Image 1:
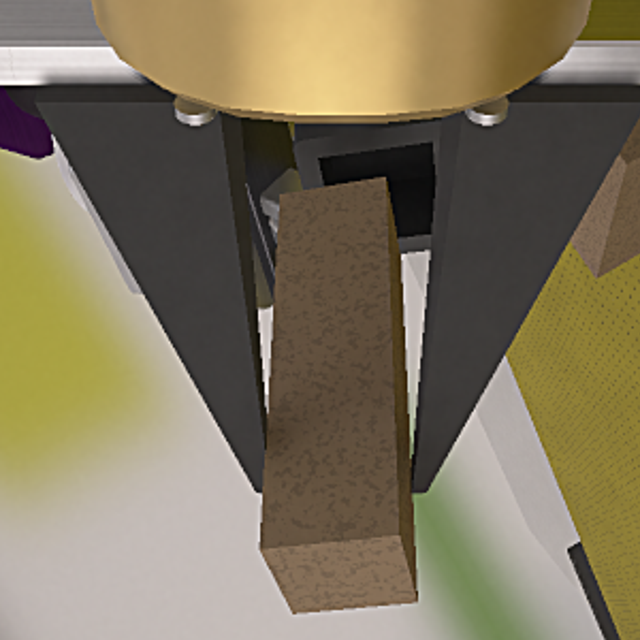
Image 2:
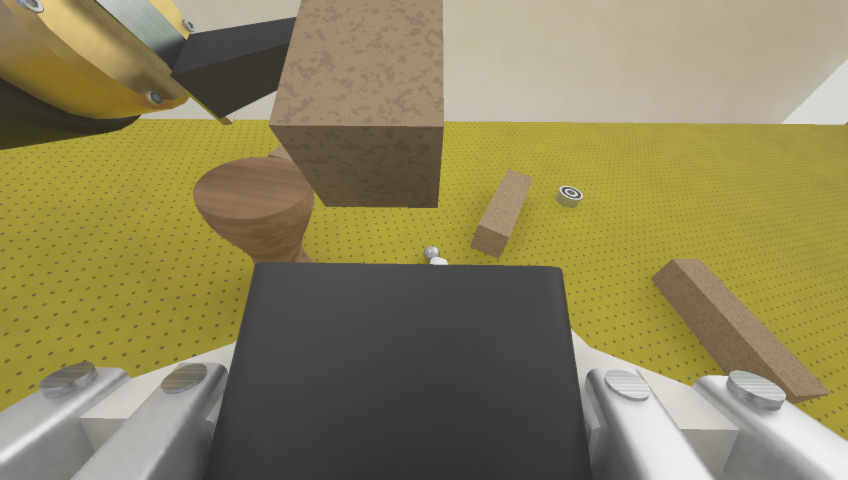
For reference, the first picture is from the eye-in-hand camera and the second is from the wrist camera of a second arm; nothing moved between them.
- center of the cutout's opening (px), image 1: (382, 196)
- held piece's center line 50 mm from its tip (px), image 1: (342, 369)
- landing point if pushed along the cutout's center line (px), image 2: (359, 282)
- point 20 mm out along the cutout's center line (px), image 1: (383, 245)
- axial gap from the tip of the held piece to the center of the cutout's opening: 21.6 mm
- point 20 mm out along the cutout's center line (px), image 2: (418, 206)
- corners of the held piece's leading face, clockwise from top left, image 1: (279, 194), (385, 176), (401, 259), (304, 274)
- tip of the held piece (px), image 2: (371, 175)
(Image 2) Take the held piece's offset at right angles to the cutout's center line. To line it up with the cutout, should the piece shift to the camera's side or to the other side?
the other side
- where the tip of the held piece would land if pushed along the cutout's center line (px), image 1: (342, 175)
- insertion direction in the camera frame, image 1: [0.00, -0.84, 0.55]
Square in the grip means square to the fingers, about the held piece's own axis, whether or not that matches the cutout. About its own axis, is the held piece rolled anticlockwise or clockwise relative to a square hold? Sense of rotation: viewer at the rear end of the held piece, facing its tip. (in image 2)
anticlockwise
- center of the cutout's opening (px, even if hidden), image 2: (415, 294)
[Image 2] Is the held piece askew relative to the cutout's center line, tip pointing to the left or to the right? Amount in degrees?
right, 0.5 degrees
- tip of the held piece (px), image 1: (342, 228)
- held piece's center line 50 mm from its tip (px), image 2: (387, 11)
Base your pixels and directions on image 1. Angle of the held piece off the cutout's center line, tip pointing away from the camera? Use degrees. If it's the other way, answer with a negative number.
+0.5
